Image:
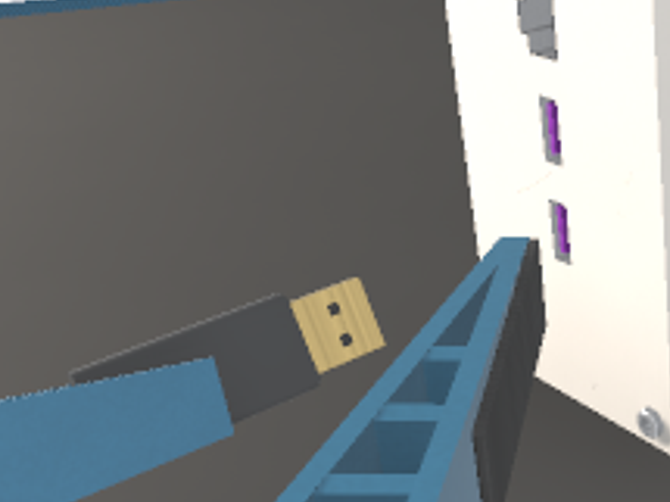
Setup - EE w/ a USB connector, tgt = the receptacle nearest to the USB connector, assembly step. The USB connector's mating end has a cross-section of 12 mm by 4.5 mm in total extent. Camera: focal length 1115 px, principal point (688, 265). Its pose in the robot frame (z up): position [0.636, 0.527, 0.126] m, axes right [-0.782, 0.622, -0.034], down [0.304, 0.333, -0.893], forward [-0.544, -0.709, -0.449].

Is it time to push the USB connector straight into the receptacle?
No. Tilt the USB connector's tail end 5.0 degrees toward the viewer, pivoting on its tip. Turn it 24.9 degrees clockwise, as seen from its tail end. Then push it straight in.
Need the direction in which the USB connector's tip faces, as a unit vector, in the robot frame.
[-1.00, -0.03, 0.04]
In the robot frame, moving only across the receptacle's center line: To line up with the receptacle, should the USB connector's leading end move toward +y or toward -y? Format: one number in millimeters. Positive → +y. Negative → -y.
0
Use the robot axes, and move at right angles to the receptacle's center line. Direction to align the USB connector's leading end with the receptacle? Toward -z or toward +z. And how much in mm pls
0 mm
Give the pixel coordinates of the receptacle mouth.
(560, 232)
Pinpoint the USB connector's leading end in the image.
(368, 311)
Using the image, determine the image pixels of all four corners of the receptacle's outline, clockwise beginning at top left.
(548, 198), (566, 205), (571, 266), (554, 258)
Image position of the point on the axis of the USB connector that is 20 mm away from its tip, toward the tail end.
(249, 359)
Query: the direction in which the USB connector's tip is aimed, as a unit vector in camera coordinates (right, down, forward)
[0.76, -0.35, 0.55]
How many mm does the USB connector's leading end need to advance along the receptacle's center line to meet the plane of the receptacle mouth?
41 mm
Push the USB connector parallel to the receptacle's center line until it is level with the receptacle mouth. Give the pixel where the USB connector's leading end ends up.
(560, 232)
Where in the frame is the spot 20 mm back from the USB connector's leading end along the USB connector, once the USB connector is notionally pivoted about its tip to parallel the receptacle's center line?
(252, 359)
